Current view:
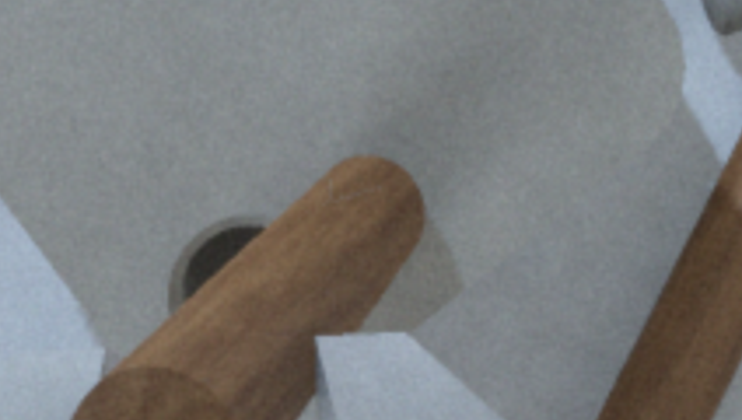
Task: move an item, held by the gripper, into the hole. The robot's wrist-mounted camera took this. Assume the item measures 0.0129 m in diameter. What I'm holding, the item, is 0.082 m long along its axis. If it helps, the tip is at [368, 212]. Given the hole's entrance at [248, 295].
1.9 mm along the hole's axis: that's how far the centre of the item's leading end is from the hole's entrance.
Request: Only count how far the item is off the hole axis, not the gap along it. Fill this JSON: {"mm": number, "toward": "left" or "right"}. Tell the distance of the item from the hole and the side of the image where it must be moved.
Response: {"mm": 14, "toward": "left"}
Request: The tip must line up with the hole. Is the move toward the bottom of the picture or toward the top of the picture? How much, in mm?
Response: down, 10 mm
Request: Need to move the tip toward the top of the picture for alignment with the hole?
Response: no
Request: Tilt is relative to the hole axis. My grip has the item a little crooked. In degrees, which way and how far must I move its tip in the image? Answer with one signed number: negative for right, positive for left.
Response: 16°
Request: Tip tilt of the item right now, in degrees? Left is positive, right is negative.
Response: -16°
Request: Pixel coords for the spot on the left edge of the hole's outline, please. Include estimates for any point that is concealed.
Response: [181, 297]
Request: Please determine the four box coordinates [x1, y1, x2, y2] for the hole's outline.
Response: [181, 228, 314, 363]
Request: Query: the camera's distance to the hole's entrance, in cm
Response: 21.4 cm
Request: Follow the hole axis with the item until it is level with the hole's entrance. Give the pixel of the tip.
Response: [367, 208]
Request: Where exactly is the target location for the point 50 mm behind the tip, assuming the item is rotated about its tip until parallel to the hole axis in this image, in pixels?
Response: [424, 341]
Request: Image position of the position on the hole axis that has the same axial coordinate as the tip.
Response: [248, 300]
